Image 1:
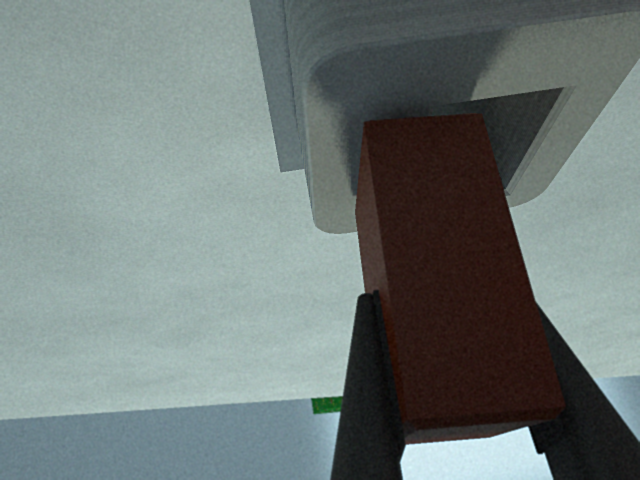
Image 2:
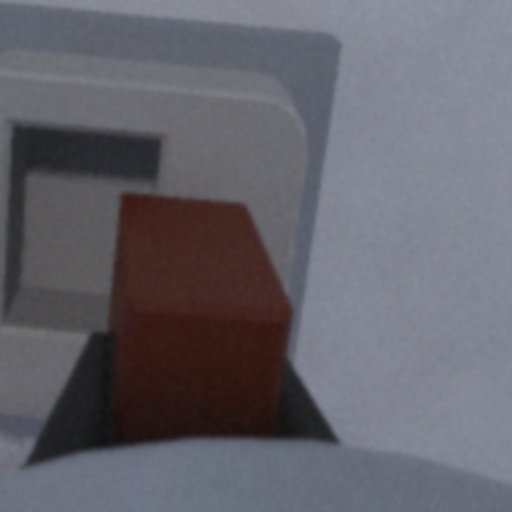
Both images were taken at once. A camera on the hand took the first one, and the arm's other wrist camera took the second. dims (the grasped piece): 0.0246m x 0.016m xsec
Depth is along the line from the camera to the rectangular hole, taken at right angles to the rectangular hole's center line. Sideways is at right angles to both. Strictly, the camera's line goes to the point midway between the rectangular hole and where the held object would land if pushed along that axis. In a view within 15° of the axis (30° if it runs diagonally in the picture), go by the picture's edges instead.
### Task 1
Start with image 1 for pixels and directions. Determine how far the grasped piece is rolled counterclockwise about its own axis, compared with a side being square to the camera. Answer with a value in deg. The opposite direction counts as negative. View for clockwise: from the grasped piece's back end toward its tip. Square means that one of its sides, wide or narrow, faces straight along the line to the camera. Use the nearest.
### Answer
-14

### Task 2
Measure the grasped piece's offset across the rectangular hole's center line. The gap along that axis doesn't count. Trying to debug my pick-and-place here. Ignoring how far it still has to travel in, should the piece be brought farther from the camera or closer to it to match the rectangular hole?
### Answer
Farther

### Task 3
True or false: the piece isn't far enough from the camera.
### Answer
True

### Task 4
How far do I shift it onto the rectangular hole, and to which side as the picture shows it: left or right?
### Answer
11 mm to the right

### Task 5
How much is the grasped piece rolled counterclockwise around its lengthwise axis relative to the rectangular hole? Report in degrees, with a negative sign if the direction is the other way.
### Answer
-1
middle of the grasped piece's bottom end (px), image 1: [408, 164]
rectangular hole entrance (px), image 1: [477, 158]
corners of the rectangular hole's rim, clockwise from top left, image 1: [435, 110], [567, 91], [507, 193], [409, 208]
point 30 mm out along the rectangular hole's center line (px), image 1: [540, 329]
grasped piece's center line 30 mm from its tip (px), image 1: [444, 353]
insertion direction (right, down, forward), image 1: [-0.16, -0.88, 0.44]
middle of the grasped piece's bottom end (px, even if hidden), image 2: [172, 285]
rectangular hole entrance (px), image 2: [78, 237]
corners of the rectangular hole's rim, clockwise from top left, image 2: [10, 126], [161, 141], [141, 342], [1, 328]
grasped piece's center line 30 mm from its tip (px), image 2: [188, 380]
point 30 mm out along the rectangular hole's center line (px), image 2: [49, 319]
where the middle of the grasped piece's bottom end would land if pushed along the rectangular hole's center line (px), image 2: [172, 279]
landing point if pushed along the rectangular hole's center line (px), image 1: [405, 153]

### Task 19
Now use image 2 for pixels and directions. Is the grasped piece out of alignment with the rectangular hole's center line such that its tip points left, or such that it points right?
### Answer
left

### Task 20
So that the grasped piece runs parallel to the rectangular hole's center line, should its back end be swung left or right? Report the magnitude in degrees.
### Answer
left, 5 degrees

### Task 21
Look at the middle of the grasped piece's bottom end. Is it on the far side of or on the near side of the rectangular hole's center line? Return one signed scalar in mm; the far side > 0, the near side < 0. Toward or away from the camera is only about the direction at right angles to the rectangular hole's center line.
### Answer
3

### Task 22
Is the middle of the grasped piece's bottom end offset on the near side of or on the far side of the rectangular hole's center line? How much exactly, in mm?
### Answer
far side, 3 mm

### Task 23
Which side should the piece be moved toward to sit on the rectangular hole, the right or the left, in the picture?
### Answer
left
